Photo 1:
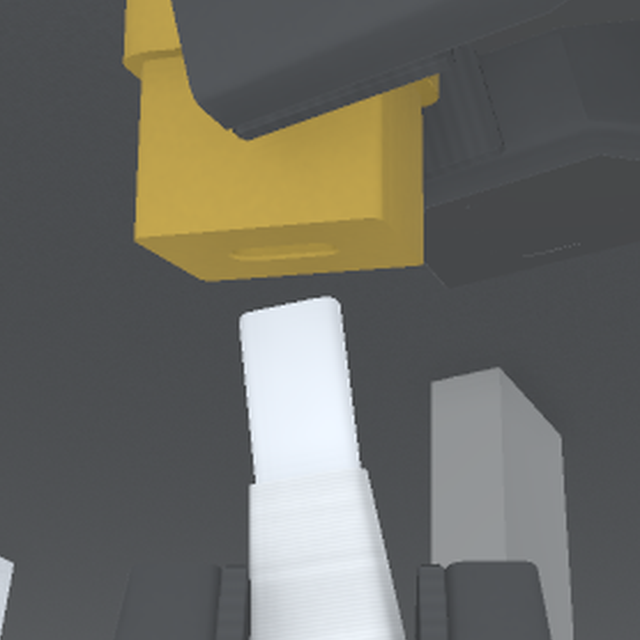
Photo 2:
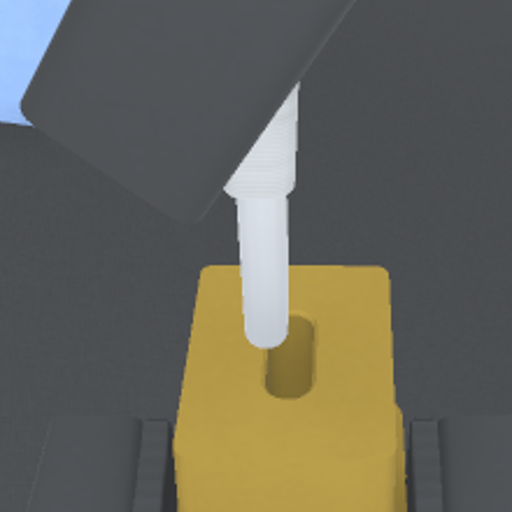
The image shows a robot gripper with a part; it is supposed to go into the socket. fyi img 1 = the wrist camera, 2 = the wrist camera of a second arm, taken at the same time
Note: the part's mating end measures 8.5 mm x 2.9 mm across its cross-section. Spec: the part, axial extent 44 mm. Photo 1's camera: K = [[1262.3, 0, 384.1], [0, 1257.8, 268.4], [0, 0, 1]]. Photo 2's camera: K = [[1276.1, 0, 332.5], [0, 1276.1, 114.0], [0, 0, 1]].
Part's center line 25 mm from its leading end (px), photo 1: [324, 625]
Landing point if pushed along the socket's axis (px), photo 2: [269, 351]
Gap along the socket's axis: 4.3 mm
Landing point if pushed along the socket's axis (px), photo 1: [289, 256]
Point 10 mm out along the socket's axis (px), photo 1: [282, 374]
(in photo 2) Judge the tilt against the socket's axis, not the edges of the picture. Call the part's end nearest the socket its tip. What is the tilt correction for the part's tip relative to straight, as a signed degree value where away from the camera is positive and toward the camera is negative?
-7°
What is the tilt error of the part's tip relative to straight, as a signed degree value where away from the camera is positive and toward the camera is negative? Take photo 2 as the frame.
+7°
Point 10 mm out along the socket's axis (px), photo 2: [288, 238]
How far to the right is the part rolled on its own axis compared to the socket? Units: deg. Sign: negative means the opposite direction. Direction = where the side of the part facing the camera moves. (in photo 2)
1
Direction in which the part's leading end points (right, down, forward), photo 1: [-0.13, -0.95, 0.28]
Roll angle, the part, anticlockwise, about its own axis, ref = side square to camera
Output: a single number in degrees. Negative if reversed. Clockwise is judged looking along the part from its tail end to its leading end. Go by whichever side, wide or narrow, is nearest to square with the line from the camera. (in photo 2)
-3
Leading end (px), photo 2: [267, 303]
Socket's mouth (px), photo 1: [284, 252]
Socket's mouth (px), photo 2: [290, 352]
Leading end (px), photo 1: [288, 308]
